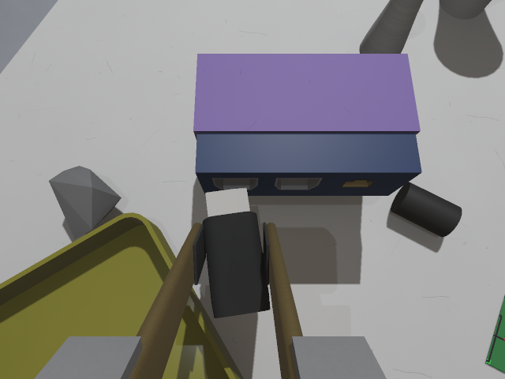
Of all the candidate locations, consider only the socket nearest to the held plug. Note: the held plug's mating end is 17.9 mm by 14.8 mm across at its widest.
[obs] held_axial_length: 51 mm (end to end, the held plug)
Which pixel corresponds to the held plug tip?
(227, 194)

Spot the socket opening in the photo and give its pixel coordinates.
(235, 184)

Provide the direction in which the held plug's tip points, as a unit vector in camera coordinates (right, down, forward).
[-0.14, -0.95, 0.29]

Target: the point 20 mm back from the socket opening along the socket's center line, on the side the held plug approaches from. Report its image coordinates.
(235, 227)

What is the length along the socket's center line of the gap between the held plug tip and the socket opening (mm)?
5.1 mm

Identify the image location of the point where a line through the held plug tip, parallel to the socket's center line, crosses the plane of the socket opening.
(227, 183)

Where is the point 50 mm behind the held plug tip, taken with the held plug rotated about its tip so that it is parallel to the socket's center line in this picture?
(224, 311)

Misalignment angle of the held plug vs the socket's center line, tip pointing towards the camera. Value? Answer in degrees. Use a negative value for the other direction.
-1

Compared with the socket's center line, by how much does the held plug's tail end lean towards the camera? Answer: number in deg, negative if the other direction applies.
1

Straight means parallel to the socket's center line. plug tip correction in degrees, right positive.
8
